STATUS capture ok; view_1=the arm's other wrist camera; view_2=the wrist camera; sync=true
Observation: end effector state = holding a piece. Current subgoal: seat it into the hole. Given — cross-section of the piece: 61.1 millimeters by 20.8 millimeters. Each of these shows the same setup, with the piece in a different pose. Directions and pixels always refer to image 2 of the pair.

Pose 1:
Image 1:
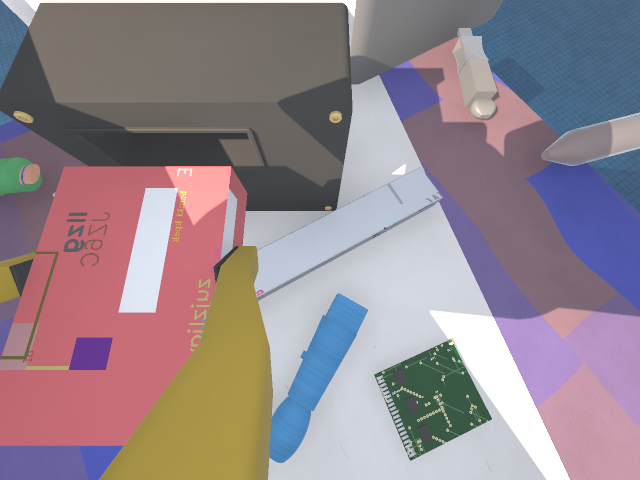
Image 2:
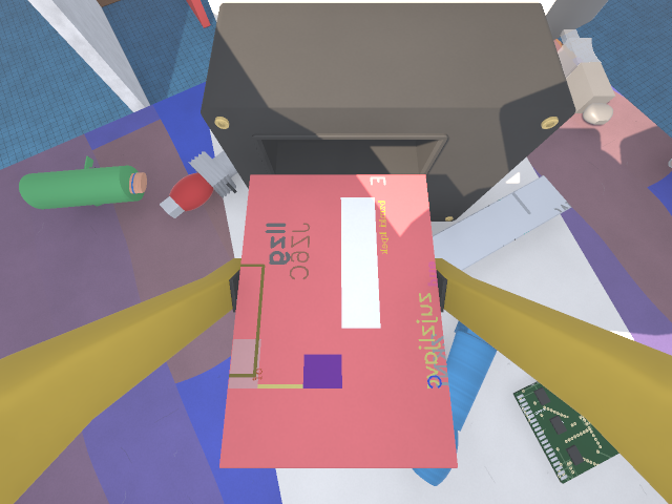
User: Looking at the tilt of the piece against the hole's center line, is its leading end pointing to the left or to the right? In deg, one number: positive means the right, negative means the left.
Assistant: 0
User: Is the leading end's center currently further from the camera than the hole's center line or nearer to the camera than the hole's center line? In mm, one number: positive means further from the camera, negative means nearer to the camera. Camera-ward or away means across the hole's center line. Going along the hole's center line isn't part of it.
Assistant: 1
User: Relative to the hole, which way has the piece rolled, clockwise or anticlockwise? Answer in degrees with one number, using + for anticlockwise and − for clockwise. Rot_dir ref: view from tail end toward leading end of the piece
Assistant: 0
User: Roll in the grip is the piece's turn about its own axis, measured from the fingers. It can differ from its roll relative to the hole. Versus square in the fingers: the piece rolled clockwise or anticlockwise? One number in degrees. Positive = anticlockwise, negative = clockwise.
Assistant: 0
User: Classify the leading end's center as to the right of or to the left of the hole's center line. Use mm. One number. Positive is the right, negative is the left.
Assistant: -4
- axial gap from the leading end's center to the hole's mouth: 12 mm

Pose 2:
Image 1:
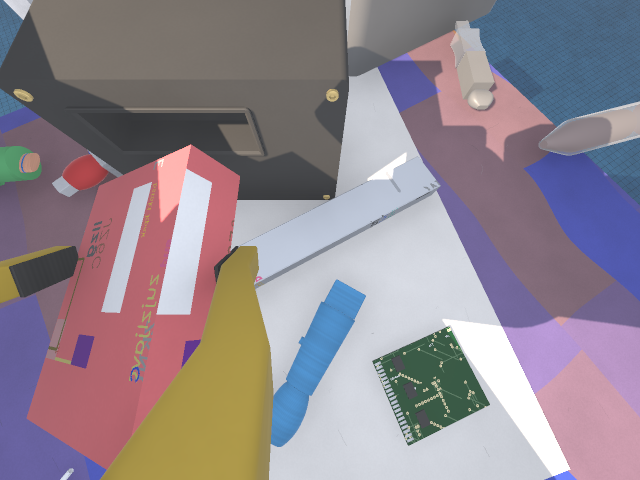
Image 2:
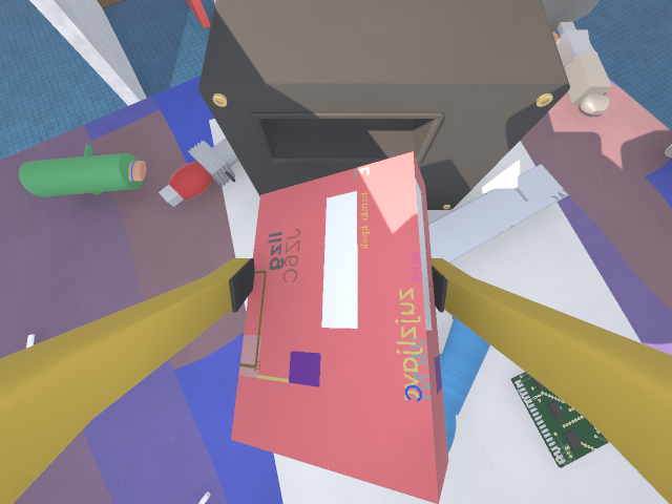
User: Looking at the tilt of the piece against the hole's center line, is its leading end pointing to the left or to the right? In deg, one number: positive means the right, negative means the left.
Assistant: 1
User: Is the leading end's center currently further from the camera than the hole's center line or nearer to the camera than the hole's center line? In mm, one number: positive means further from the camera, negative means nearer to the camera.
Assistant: 3
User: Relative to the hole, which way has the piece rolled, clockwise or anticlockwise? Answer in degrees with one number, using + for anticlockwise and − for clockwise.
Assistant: 28
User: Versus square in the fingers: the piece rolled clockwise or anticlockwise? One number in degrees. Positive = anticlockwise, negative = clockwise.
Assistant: 28
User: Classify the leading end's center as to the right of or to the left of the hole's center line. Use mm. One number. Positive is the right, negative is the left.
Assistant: -3
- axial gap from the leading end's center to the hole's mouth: 19 mm

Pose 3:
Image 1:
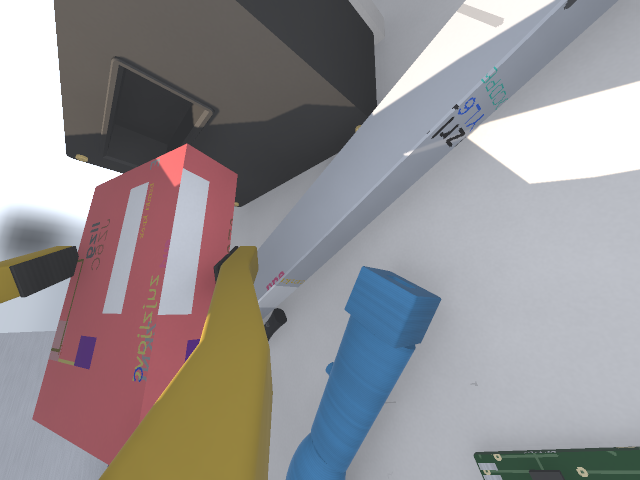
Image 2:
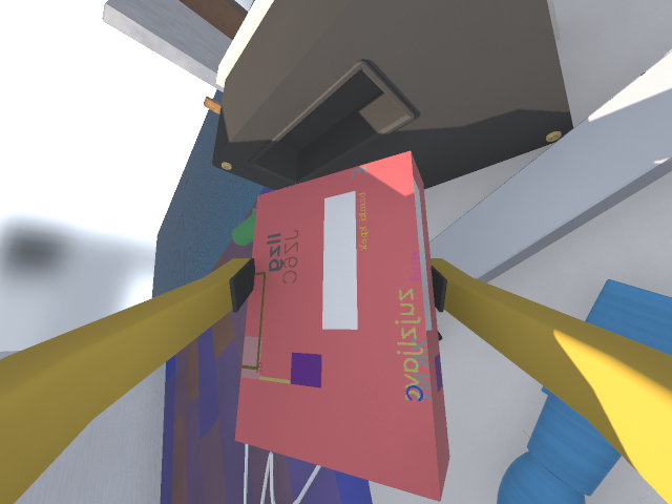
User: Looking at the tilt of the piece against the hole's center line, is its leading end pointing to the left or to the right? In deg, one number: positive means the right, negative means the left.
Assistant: -1
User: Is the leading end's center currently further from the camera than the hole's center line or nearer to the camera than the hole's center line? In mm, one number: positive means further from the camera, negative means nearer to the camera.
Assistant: 3
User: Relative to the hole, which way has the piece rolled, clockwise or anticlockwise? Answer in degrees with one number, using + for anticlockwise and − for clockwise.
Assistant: -18
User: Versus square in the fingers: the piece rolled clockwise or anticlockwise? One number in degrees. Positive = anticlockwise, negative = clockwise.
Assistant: 28
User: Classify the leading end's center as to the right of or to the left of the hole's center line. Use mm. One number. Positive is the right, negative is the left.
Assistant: 7
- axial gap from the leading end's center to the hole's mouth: 17 mm
